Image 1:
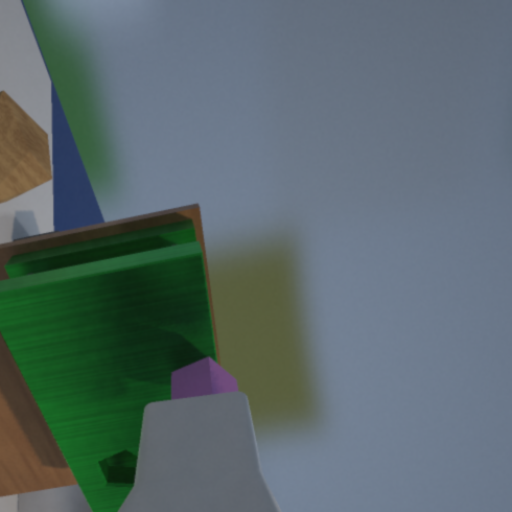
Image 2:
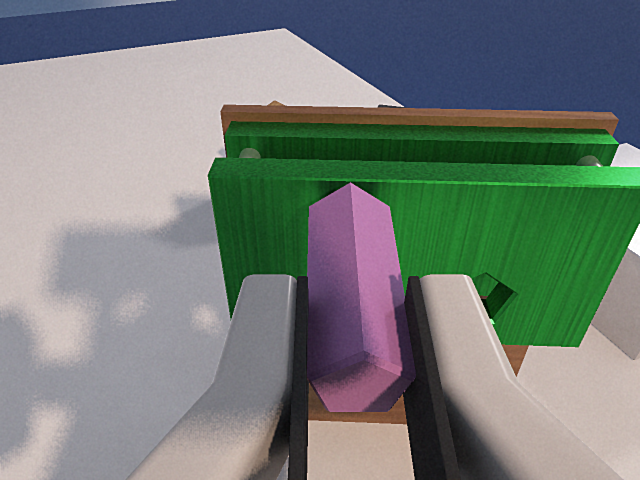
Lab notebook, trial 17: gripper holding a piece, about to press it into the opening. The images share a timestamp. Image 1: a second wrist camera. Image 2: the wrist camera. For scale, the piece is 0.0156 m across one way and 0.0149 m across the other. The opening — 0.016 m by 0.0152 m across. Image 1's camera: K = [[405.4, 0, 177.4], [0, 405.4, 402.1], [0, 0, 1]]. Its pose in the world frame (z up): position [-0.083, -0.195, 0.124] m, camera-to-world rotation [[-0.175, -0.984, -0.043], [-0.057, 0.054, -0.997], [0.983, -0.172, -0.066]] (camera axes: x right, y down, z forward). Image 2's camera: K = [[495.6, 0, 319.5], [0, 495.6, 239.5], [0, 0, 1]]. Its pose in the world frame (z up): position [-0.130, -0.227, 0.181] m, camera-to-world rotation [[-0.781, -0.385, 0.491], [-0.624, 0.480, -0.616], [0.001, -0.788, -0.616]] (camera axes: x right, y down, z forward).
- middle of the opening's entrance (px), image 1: (123, 470)
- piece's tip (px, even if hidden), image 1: (202, 382)
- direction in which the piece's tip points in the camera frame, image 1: [0.00, -0.67, 0.75]
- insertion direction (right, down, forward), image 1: [-0.06, -0.62, 0.78]
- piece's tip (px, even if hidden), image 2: (348, 214)
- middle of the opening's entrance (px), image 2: (477, 301)
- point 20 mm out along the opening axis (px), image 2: (497, 369)
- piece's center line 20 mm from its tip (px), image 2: (353, 288)
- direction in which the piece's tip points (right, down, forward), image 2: [0.00, -0.67, 0.75]
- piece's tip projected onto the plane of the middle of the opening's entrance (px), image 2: (348, 199)
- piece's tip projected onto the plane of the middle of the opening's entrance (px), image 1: (200, 369)

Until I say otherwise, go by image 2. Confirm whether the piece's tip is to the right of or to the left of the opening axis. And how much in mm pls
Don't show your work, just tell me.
left, 24.0 mm

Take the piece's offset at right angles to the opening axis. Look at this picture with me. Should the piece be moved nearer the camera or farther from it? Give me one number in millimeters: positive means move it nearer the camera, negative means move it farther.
-35.4 mm

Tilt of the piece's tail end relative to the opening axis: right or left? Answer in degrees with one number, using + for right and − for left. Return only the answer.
2

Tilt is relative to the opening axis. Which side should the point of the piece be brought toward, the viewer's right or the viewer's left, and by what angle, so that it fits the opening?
The viewer's right, 2°

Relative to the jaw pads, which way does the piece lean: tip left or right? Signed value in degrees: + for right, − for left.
0

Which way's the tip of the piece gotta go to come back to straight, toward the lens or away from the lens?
Away
